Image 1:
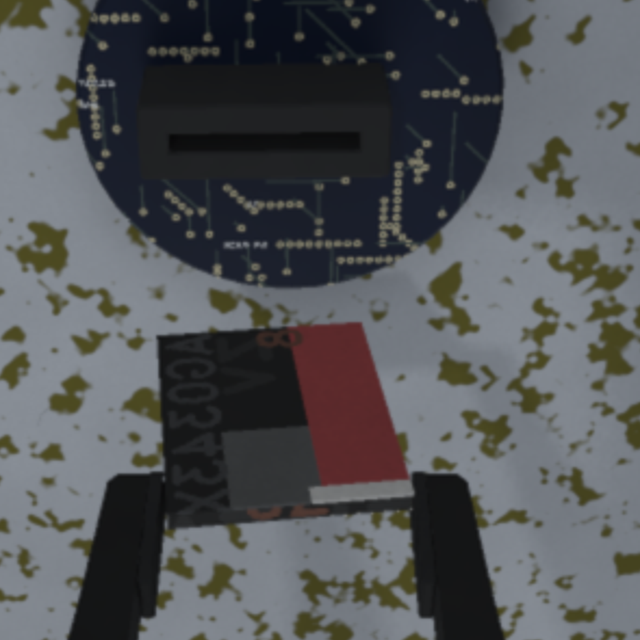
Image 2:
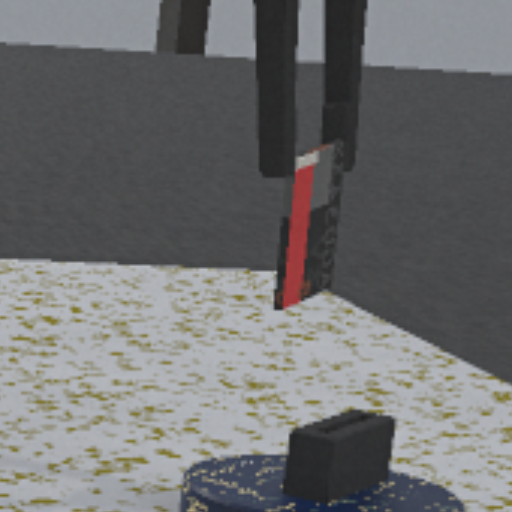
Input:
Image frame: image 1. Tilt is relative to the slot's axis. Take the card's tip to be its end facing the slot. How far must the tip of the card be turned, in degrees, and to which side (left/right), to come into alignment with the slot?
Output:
6 degrees, right

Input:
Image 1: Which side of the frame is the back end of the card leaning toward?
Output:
Right

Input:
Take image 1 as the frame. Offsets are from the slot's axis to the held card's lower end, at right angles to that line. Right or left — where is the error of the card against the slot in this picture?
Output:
Left

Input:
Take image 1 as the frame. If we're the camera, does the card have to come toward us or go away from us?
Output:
toward us
